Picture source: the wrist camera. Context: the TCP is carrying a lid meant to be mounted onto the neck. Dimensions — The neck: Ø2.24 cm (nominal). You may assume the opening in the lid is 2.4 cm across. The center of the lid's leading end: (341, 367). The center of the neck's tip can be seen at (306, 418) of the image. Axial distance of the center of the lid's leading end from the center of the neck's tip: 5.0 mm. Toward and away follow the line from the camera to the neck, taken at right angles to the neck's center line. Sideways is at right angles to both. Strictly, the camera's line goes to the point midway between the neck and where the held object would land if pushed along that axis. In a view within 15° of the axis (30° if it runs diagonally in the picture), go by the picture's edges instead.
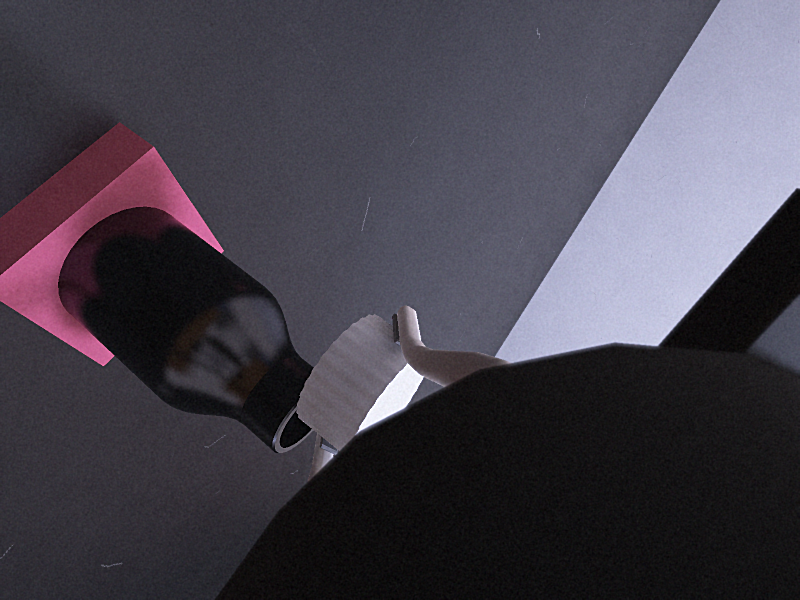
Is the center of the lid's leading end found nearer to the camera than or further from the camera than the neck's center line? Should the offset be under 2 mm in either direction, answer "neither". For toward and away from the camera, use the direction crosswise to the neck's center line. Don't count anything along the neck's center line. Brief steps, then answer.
Leading end at (341, 367), neck at (306, 418)
Gap along the axis ≈ 5.0 mm
Pushed straight on, it lands at (325, 355)
Its miss has a component of 25.3 px nearer to the camera
Scale that way ≈ 1.45 px/mm
Offset = 25.3 / 1.45 = 17.4 mm
So: nearer
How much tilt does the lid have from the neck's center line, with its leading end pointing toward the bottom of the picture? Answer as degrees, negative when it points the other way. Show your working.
Leading end at (341, 367)
10 mm back along its center line: (374, 392)
If it were straight, that would be at (374, 393)
The difference has a component of 0.8 px toward the top of the picture
At about 4.5 px/mm, that's 0.8 / 4.5 = 0.2 mm
Its tail end leans asin(0.2 / 10) = 1° that way, so its leading end points toward the bottom of the picture
So: 1
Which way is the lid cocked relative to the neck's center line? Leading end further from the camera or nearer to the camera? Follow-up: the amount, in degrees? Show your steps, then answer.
If it were straight, the lid would be seen about 70° from end-on
It's seen about 72° from end-on
Its tail end leans 72 - 70 = 2° further from the camera, so its leading end points nearer to the camera
So: nearer, 2°
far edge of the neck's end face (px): (317, 425)
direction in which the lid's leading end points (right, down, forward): [-0.79, -0.54, 0.30]
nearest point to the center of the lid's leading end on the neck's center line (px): (320, 430)
